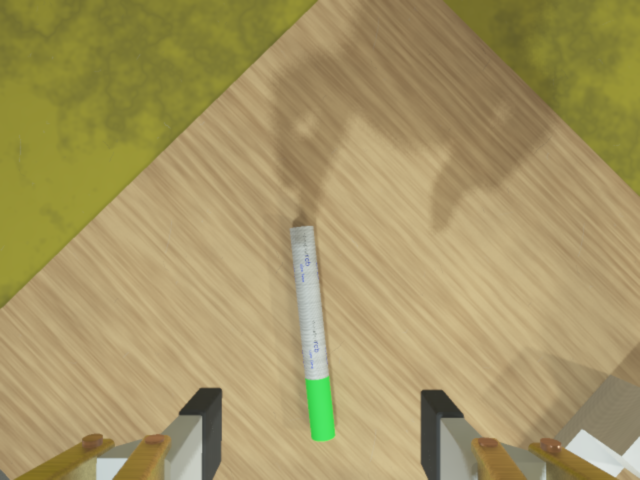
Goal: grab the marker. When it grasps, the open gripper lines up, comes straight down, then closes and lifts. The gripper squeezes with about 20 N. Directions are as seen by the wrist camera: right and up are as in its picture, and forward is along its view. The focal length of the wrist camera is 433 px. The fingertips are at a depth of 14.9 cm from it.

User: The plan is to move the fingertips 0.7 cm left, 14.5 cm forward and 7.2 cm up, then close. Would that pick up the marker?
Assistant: Yes

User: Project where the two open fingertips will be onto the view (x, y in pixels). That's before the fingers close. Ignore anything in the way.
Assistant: (260, 228) and (361, 228)

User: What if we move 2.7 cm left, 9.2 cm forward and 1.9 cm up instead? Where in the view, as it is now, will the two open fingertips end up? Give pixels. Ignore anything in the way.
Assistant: (210, 321) and (332, 322)

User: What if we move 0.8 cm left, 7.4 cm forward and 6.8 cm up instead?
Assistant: (239, 231) and (371, 232)
